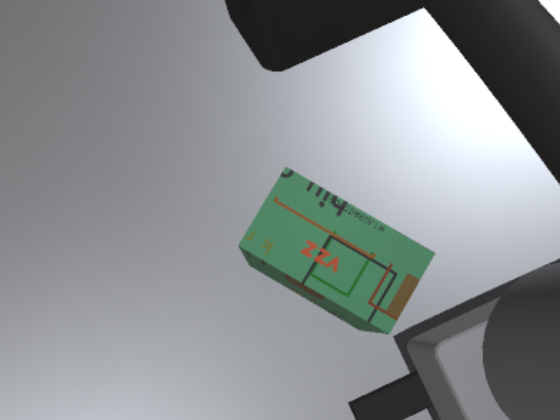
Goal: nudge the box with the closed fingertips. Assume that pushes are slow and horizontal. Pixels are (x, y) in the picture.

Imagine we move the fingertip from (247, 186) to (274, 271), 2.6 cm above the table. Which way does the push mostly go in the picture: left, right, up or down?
down

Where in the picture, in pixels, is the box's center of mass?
(327, 260)

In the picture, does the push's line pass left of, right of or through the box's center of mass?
Left of it

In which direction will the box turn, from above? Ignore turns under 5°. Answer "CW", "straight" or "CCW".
CCW
